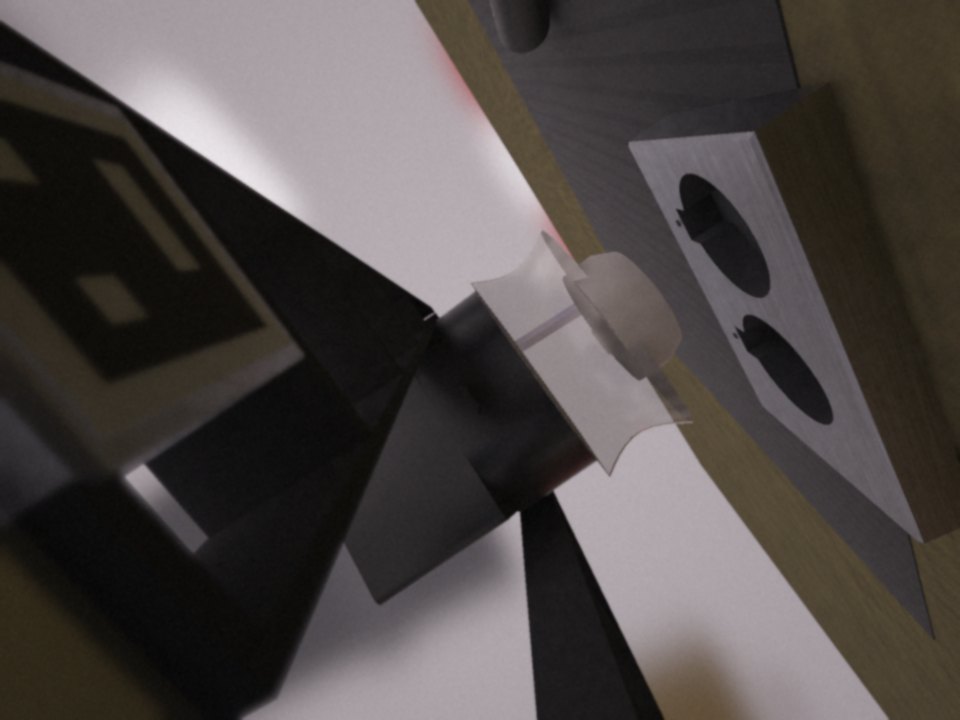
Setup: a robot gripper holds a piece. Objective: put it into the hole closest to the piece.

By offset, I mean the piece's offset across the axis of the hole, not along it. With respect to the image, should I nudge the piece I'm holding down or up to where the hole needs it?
up
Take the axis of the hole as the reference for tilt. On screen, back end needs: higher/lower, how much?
Higher, 4°
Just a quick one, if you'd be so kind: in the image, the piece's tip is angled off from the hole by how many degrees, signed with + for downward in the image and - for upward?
-4°
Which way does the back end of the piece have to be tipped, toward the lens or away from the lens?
Away from the lens
